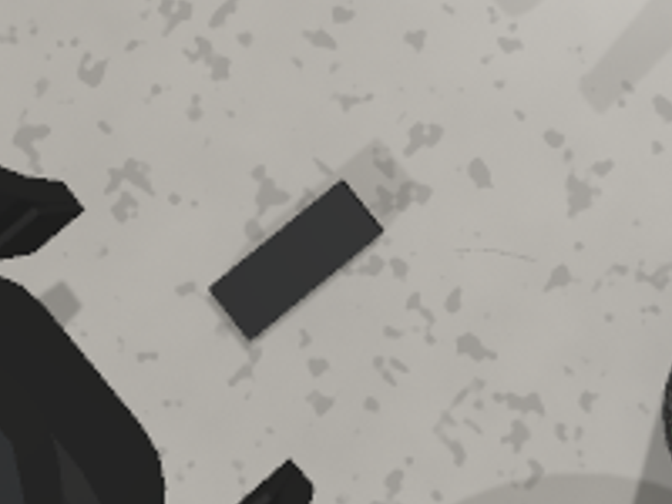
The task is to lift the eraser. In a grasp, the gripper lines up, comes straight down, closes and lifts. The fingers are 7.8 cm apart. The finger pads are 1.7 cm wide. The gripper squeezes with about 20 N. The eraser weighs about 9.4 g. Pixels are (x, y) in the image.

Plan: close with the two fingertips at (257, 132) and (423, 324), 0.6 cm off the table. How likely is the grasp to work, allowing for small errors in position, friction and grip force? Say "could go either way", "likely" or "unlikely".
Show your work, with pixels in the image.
Way in: clear.
The fingers overlap it by 0.5 cm from their tips.
Width at the pads: 2.0 cm
Once gripped, the pads press on it head-on.
Weight: about 9.4 g
Center of mass: (297, 259), 1.6 cm horizontally from the middle of where it's gripped
The pads can hold that.
Answer: likely
